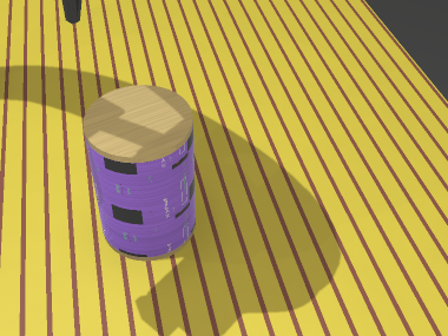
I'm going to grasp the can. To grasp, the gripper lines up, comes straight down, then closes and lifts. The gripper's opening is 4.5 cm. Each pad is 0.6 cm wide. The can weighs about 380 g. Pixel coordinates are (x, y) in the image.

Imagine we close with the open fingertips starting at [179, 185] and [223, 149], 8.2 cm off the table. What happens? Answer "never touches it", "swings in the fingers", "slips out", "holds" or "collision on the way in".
never touches it
